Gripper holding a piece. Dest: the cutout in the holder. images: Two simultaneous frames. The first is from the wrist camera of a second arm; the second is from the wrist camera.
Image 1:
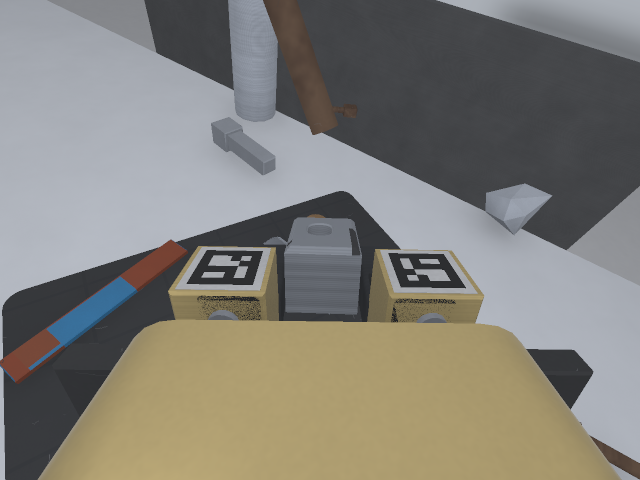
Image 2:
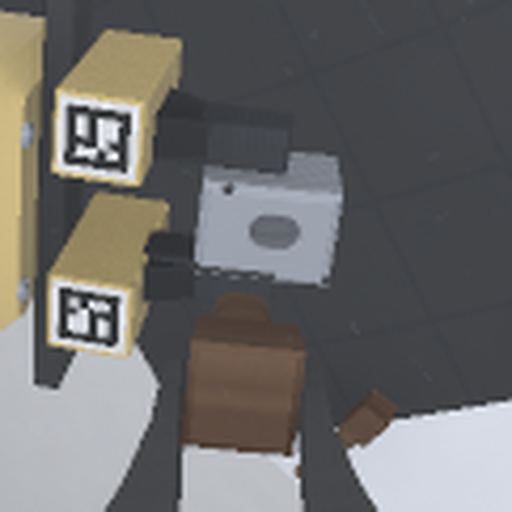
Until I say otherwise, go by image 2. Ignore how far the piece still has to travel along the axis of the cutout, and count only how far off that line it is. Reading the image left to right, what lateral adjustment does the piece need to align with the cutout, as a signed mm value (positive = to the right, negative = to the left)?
+6.0 mm

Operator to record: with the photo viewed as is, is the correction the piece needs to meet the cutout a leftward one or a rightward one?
Rightward

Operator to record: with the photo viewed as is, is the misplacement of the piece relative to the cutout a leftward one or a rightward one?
Leftward

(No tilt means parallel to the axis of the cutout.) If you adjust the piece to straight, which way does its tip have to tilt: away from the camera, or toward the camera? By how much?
Toward the camera, 22 degrees
